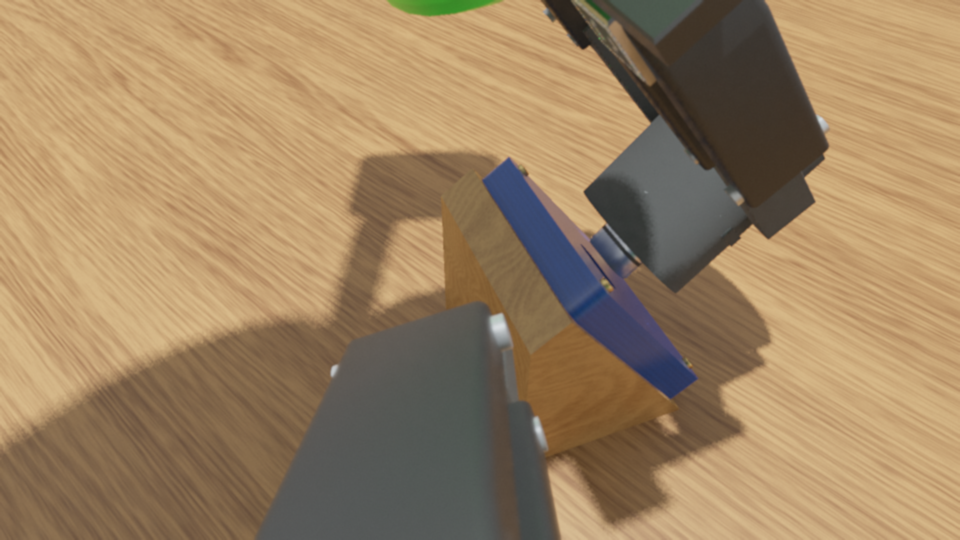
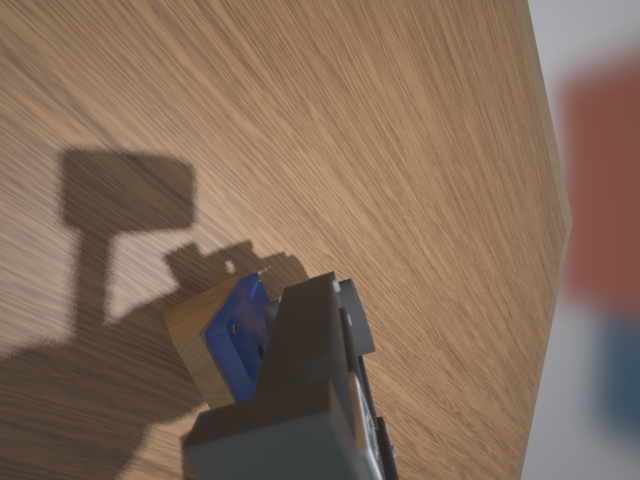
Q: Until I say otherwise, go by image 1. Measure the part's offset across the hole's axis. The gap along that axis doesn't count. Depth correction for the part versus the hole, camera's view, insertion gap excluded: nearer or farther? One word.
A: nearer

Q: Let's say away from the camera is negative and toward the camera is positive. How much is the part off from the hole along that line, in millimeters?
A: -9.9 mm

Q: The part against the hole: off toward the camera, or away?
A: away

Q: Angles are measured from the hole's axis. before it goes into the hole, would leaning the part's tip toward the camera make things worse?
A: no

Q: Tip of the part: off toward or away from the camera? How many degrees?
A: Away, 4°

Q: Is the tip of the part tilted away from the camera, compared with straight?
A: Yes

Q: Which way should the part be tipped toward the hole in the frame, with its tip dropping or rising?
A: rising

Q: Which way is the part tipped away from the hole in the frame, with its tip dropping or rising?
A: dropping
